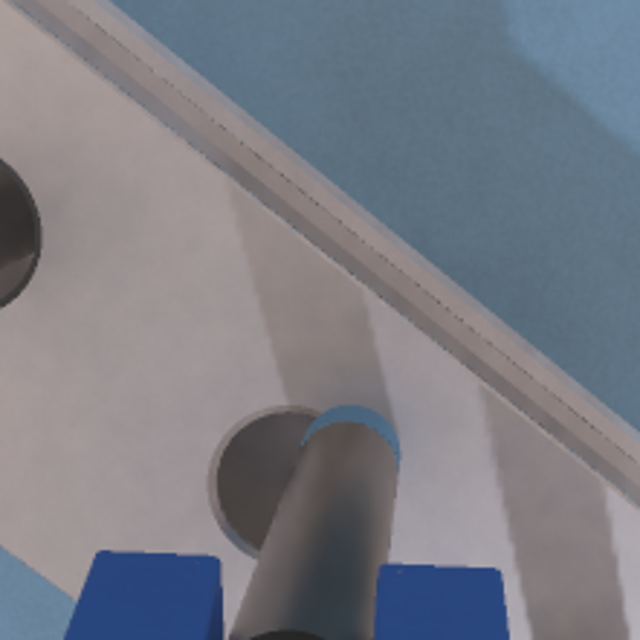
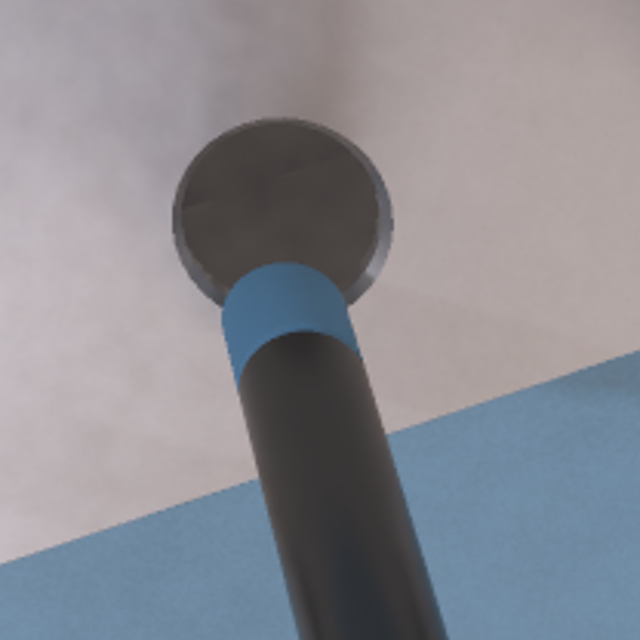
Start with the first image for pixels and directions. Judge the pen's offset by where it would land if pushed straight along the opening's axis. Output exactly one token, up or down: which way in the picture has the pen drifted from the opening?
up
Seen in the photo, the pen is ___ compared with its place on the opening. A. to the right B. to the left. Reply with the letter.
A
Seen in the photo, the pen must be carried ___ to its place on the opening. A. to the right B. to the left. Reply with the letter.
B
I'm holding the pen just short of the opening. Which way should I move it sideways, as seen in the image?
Left.
